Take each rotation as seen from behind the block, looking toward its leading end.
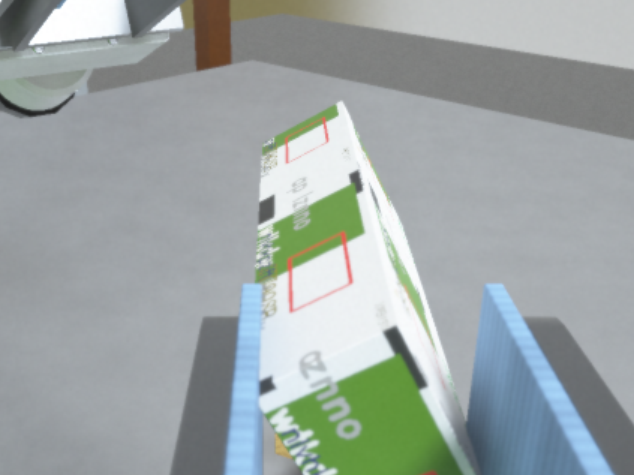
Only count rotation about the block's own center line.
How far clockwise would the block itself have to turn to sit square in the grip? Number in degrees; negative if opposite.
28
